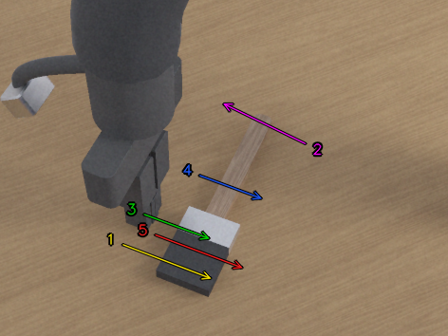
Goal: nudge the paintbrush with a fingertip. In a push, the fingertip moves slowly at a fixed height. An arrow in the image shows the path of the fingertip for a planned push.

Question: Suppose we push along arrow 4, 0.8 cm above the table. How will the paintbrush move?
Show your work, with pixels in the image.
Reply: The push goes from (199, 175) to (260, 198).
In the image, it goes mostly right.
The center of mass is at (216, 214).
The push's line passes above the center of mass.
Pushing right, above the center of mass, turns it clockwise.
Answer: It slides, and turns clockwise by about 35° (seen from above).
